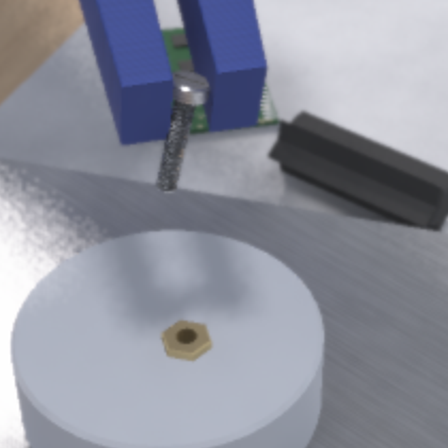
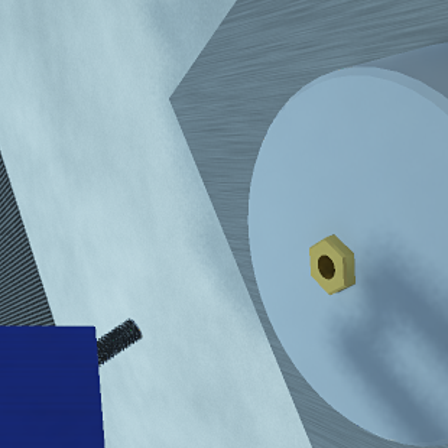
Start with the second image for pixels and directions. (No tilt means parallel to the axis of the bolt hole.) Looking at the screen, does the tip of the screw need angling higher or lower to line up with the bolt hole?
Lower
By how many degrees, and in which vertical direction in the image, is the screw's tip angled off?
14.8° up
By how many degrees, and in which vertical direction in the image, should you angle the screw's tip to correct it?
14.8° down
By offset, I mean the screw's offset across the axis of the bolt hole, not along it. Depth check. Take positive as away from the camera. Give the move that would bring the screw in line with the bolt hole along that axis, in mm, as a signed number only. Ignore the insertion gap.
+2
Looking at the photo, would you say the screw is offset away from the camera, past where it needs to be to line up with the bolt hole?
No
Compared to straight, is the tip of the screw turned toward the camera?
Yes
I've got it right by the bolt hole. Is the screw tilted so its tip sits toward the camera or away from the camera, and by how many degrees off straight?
Tip toward the camera, 8.5°
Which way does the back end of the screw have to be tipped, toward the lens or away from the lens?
Toward the lens
